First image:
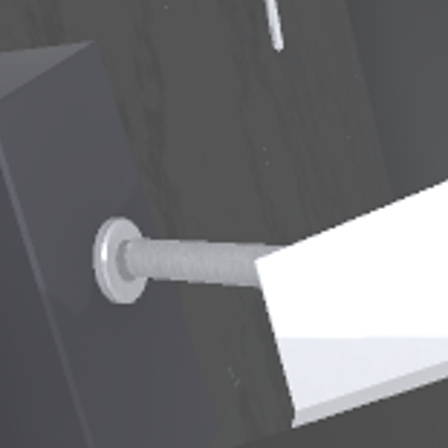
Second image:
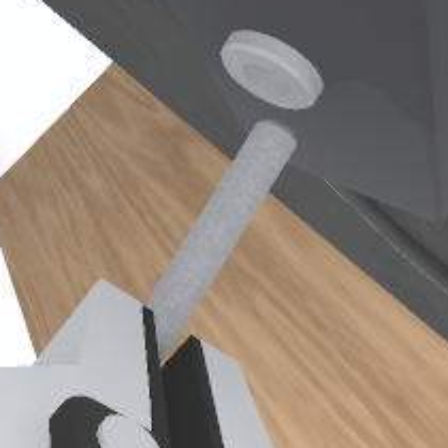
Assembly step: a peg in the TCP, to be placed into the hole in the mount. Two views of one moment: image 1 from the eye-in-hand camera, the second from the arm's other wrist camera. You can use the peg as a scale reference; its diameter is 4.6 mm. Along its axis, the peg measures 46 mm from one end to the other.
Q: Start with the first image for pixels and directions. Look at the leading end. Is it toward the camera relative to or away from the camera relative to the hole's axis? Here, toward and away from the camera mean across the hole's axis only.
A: toward

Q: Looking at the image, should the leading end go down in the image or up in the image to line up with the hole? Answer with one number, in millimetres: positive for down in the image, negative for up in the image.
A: 0.5

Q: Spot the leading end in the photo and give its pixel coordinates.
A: (130, 257)

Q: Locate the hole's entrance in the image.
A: (127, 260)

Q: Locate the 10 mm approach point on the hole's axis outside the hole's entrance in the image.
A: (193, 265)

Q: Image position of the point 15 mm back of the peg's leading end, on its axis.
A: (236, 264)

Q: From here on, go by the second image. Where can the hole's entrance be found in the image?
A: (265, 80)

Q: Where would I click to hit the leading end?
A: (280, 128)

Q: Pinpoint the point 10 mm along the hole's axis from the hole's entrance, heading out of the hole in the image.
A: (211, 168)

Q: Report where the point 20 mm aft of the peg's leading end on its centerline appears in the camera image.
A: (174, 299)

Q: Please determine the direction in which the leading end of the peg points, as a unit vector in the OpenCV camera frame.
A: [0.52, -0.85, -0.07]

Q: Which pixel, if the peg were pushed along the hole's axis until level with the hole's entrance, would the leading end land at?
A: (296, 101)

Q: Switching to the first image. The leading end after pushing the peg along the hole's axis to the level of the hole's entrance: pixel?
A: (111, 255)
